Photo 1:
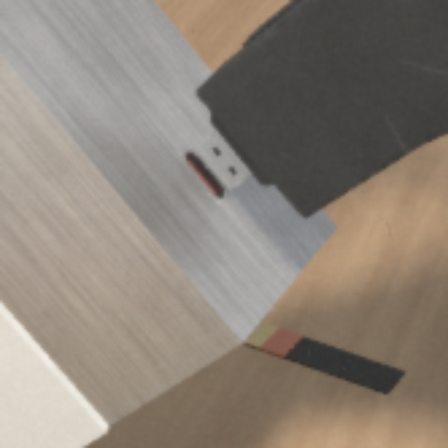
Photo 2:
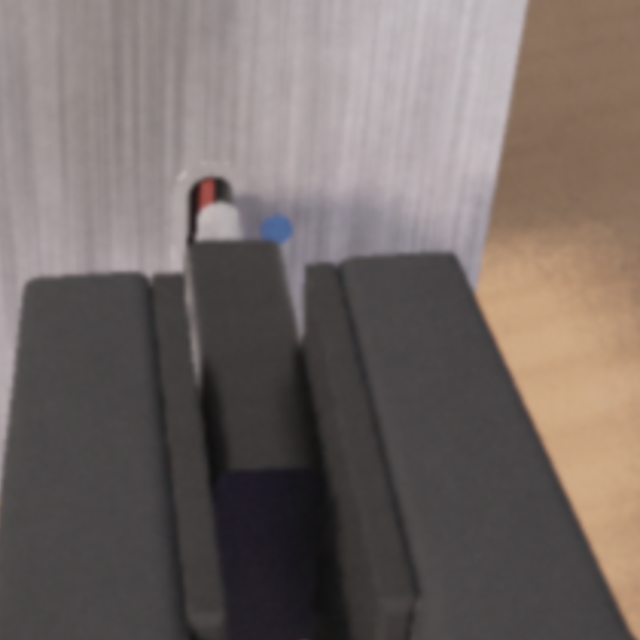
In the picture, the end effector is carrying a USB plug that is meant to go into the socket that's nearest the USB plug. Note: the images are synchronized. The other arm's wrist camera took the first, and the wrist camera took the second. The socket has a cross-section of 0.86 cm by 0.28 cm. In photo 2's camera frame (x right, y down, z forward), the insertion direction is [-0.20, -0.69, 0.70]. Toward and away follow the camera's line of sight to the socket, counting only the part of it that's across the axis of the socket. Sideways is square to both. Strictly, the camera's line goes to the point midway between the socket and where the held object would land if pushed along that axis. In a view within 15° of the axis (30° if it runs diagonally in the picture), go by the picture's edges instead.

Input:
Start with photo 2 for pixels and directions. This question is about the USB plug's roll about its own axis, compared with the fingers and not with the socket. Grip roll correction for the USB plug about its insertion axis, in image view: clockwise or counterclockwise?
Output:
counterclockwise

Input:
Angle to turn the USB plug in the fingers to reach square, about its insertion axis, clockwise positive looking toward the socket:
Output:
-3°

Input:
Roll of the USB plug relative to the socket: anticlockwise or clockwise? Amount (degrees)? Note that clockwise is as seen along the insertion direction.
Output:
1 degree clockwise

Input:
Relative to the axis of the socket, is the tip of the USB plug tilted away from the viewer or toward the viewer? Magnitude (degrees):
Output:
2 degrees away

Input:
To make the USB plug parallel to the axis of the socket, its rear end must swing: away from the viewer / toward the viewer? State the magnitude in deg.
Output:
2 degrees away

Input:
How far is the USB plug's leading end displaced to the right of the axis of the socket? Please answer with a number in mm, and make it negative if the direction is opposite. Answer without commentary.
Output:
0.0
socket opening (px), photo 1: (204, 174)
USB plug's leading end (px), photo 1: (215, 167)
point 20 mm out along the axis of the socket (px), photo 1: (296, 107)
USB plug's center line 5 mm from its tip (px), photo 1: (236, 152)
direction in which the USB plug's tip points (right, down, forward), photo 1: [-0.64, 0.35, 0.69]
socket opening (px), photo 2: (209, 234)
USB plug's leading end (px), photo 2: (216, 257)
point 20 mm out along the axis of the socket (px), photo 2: (279, 454)
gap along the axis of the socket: 2.4 mm
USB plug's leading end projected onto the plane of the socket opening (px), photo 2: (209, 234)
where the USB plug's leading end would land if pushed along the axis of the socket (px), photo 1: (205, 174)
